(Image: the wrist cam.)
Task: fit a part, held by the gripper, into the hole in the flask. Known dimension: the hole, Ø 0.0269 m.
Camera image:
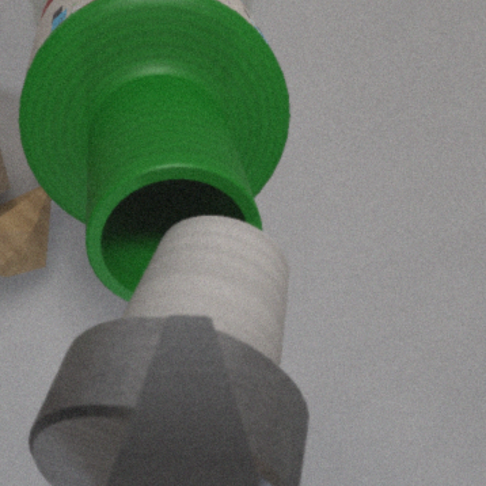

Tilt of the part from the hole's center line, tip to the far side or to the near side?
near side
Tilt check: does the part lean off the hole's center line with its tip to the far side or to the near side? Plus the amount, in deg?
near side, 7°
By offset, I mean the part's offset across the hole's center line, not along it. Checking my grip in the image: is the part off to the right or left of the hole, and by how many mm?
Right, 7.5 mm
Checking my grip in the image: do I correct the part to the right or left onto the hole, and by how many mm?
Left, 7.5 mm
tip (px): x=222, y=265
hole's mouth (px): x=175, y=243
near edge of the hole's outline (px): x=161, y=180
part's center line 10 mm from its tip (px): x=209, y=309
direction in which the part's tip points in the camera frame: [0.24, -0.68, 0.69]
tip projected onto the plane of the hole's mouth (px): x=216, y=239
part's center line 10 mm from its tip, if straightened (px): x=232, y=302
